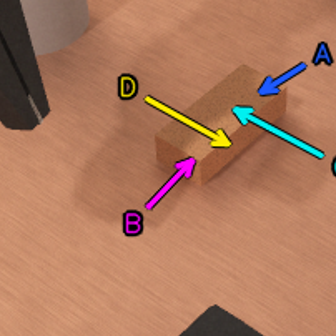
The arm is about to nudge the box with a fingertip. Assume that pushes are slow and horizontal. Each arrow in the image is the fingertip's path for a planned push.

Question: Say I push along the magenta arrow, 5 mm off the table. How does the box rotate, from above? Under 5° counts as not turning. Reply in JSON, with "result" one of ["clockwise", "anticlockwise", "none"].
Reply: {"result": "none"}
